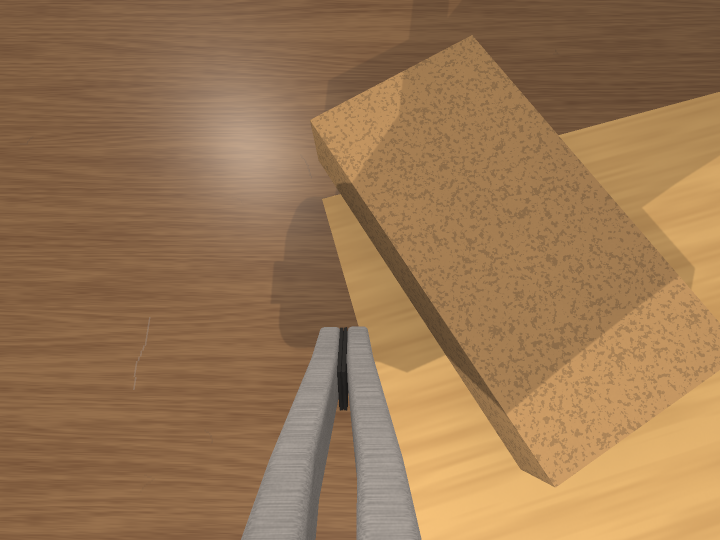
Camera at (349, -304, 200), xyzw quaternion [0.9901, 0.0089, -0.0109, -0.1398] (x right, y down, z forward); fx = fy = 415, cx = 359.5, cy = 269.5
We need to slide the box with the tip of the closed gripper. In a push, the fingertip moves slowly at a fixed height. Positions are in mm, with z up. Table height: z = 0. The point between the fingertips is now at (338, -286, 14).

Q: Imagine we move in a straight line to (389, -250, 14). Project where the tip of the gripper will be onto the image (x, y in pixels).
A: (456, 269)

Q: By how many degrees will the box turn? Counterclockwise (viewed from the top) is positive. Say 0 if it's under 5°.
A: 0

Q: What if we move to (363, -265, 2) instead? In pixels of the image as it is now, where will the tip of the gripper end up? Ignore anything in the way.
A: (399, 307)

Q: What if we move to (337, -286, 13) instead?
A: (342, 346)

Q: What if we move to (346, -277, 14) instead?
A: (363, 325)

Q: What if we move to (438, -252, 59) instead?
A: (619, 242)

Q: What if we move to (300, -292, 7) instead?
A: (261, 360)

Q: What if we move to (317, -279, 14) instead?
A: (299, 328)
